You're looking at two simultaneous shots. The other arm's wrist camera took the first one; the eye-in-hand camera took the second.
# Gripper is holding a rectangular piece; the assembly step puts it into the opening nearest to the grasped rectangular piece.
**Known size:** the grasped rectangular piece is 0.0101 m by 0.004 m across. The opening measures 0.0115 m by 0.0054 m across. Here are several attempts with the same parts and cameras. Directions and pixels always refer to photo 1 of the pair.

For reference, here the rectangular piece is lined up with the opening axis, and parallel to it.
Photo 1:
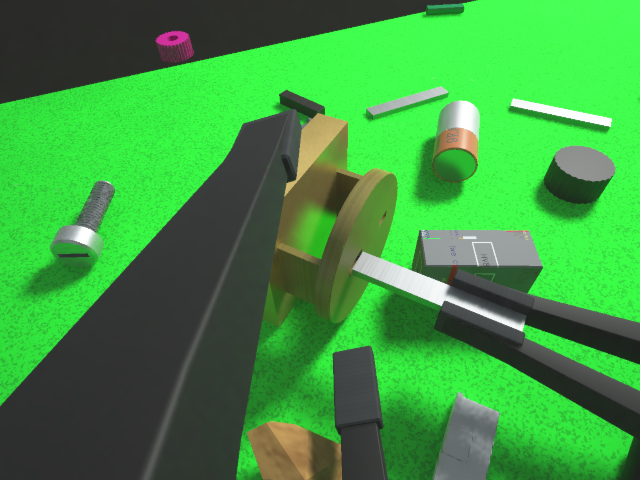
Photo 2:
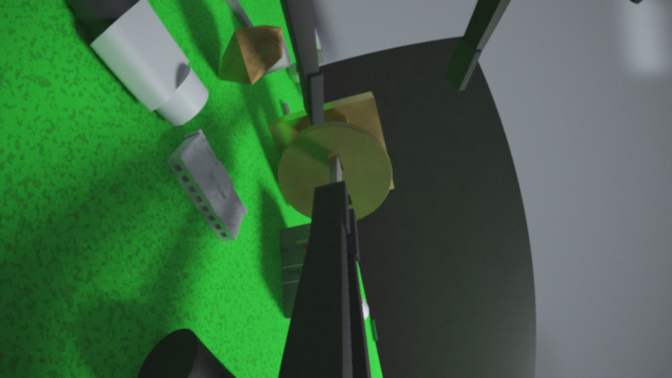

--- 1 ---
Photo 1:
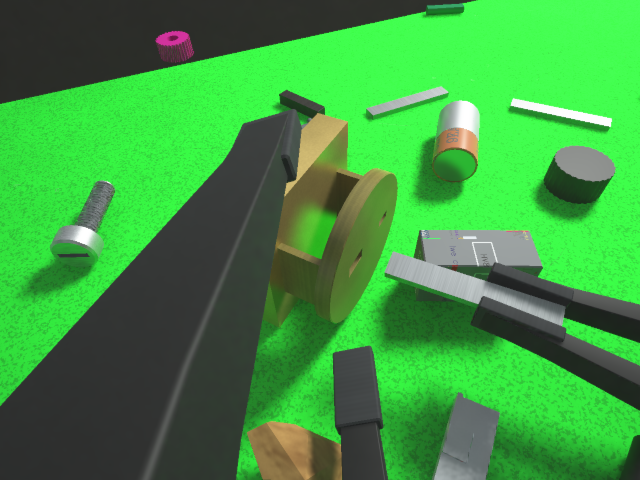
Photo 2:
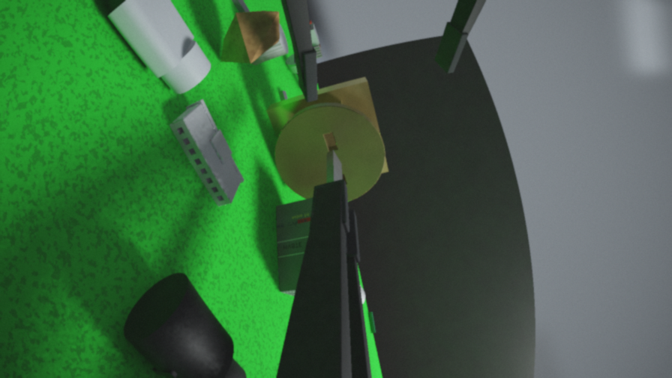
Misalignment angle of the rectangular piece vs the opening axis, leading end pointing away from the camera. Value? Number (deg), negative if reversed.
-2
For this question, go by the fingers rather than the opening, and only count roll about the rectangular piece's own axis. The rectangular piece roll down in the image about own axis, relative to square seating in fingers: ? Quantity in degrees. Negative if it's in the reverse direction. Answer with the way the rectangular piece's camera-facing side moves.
11
